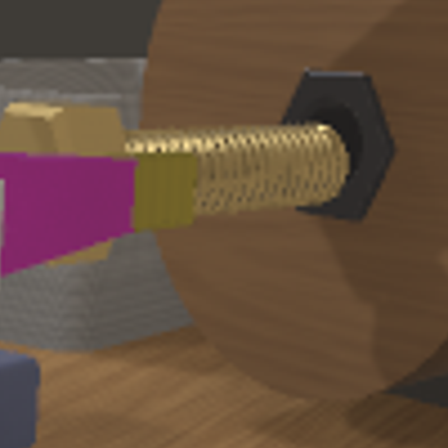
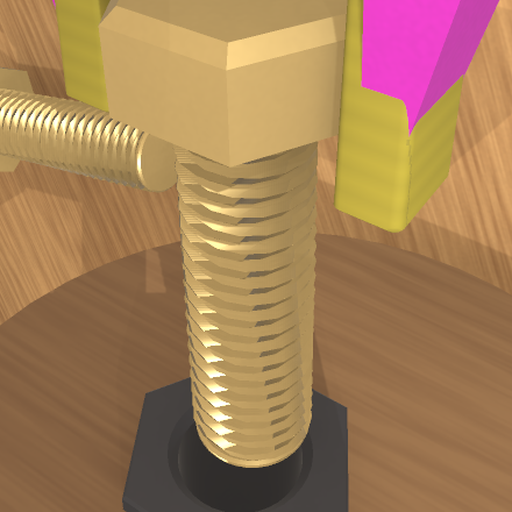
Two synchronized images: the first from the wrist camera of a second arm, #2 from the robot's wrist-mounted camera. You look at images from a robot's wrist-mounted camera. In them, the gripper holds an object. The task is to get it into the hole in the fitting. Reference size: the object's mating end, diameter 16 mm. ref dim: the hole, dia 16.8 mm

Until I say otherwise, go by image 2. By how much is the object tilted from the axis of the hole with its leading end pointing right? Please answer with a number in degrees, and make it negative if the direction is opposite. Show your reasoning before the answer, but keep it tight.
Leading end at [252, 419]
50 mm back along its center line: [244, 113]
If it were straight, that would be at [254, 110]
The difference has a component of 10.1 px left
At about 9.48 px/mm, that's 10.1 / 9.48 = 1.1 mm
Its back end leans asin(1.1 / 50) = 1° that way, so its leading end points right
Answer: 1
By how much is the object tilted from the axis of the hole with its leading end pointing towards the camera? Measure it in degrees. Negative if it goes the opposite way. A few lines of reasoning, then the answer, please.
Leading end at [252, 419]
50 mm back along its center line: [244, 113]
If it were straight, that would be at [254, 110]
The difference has a component of 3.3 px towards the camera
At about 5.19 px/mm, that's 3.3 / 5.19 = 0.6 mm
Its back end leans asin(0.6 / 50) = 1° that way, so its leading end points away from the camera
Answer: -1
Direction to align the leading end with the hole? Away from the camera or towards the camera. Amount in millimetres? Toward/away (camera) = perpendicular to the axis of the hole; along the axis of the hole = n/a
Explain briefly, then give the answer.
Image 2: leading end at [252, 419], hole at [240, 449]
Image 1: leading end at [320, 163], hole at [327, 144]
Let g be the gap along the axis, d the offset away from image 2's camera, and s the offset to the right in image 2
s ≈ 1.6 mm
In image 2 it looks 3.8 mm out along the axis: 0.59 g + 0.81 d - 0.01 s = 3.8
In image 1 it looks 1.5 mm out along the axis: 0.73 g - 0.31 d + 0.61 s = 1.5
Solving: g = 2.1 mm, d = 3.2 mm
Answer: Towards, 3.2 mm
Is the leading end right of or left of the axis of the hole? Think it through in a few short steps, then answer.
Leading end at [252, 419], hole at [240, 449]
Gap along the axis ≈ 2.1 mm
Pushed straight in, it lands at [252, 429]
Its miss has a component of 12.2 px right
Scale that way ≈ 7.39 px/mm
Offset = 12.2 / 7.39 = 1.7 mm
Answer: Right
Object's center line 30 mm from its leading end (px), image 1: [199, 171]
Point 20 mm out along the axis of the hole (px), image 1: [249, 150]
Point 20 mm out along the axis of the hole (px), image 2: [239, 344]
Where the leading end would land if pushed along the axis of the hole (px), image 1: [328, 162]
